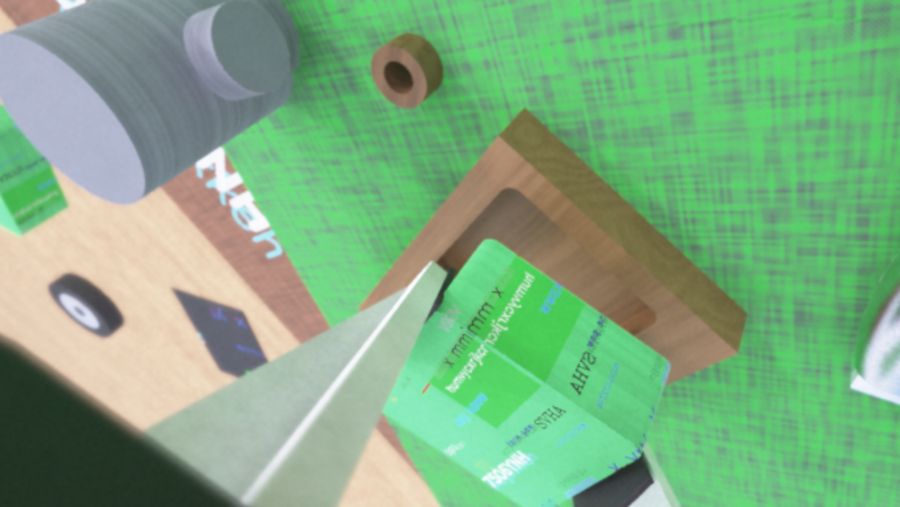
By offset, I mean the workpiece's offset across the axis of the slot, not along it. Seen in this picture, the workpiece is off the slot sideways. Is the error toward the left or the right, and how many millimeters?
Toward the right, 7.7 mm
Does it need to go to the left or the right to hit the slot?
left
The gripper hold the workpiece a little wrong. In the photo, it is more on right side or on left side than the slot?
Right side
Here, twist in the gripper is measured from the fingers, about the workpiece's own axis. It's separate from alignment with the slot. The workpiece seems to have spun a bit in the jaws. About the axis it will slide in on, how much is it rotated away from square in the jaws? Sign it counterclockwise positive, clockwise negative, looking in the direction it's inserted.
9°
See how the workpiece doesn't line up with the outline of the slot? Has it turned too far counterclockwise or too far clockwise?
counterclockwise
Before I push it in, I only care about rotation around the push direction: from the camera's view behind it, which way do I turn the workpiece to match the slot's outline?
Clockwise
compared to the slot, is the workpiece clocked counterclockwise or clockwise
counterclockwise
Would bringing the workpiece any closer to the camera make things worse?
Yes
